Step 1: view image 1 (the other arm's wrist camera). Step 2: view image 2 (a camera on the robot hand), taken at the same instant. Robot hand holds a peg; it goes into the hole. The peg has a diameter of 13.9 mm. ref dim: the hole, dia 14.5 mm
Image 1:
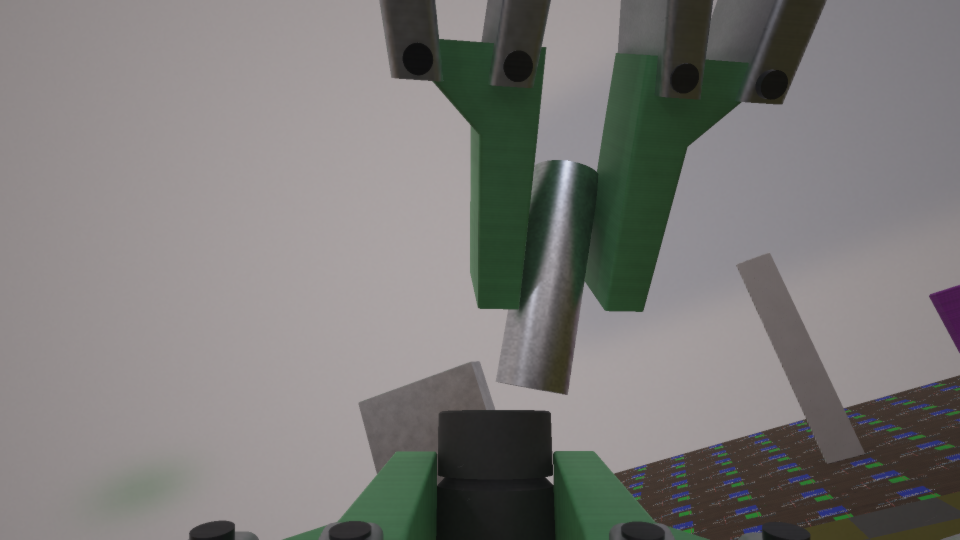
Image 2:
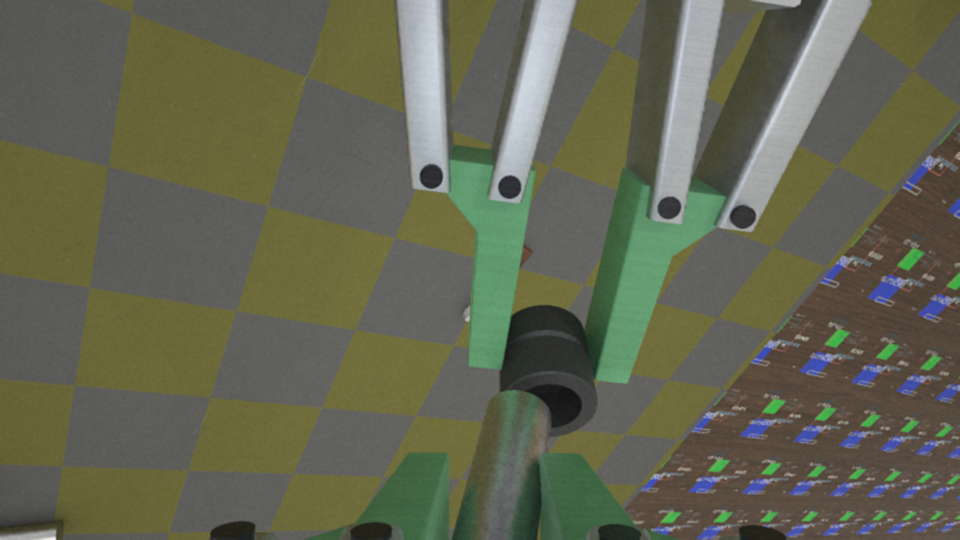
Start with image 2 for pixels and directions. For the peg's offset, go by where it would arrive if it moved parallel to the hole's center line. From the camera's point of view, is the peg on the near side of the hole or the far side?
The near side.
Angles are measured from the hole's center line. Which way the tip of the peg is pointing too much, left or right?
It points too much to the right.
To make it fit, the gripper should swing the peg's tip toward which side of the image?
Left
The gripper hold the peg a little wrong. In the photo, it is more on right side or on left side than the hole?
Left side
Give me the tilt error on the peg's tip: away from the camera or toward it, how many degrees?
Away from the camera, 6.3°
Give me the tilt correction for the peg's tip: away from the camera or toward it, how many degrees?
Toward the camera, 6.3°
